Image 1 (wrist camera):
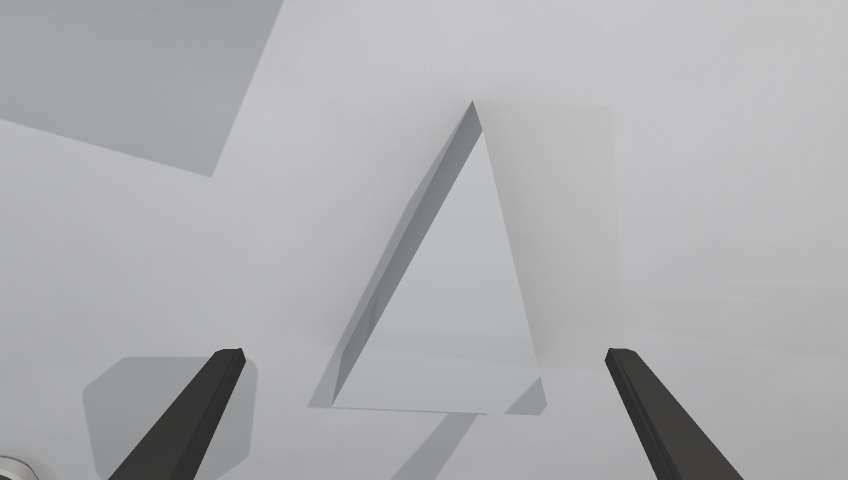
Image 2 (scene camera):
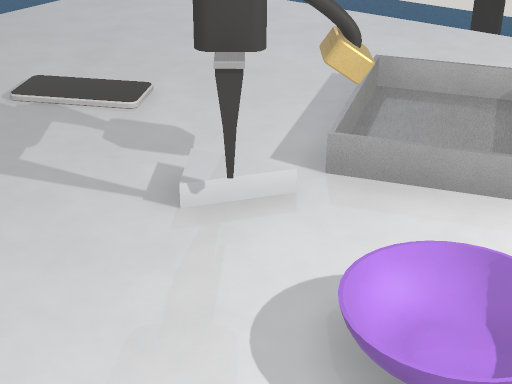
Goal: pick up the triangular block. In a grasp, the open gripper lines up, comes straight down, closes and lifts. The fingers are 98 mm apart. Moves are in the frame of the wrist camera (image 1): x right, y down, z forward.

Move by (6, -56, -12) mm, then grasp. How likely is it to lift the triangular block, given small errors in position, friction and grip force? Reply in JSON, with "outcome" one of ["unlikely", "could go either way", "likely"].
{"outcome": "could go either way"}

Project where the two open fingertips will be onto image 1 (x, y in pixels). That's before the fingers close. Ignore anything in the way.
(249, 138) and (652, 137)

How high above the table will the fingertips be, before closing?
13 mm

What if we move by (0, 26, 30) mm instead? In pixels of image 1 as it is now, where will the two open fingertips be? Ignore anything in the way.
(281, 406) and (568, 406)

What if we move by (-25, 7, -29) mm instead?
(59, 426) and (544, 426)

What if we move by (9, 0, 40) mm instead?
(314, 324) and (582, 324)
